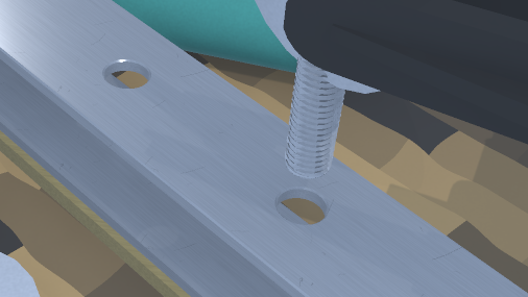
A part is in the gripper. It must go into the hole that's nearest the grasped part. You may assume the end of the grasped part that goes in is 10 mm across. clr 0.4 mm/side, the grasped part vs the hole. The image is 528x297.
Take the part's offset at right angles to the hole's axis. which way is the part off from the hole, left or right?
left

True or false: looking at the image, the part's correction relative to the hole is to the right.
True

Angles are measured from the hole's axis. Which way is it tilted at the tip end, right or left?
right

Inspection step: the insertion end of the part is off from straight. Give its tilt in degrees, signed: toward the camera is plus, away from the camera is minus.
-8°

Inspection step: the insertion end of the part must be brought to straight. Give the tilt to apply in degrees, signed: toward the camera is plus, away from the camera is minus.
8°

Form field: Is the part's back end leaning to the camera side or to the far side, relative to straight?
The back end leans 8° to the camera side.

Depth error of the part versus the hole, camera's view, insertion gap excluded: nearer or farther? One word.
farther

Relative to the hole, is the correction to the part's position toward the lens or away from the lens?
Toward the lens
